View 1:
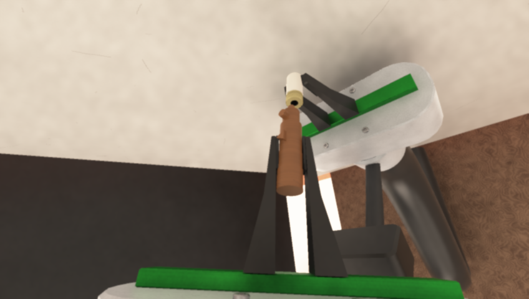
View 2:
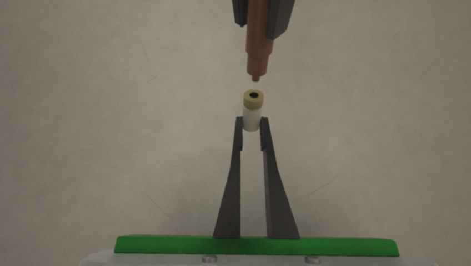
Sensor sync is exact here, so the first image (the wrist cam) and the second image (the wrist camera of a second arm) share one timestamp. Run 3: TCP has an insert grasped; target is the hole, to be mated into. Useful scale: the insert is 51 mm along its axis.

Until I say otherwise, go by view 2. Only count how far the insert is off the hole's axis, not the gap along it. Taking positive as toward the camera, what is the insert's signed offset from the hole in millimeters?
-3.5 mm

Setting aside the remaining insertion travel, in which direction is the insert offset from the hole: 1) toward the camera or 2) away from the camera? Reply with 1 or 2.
2
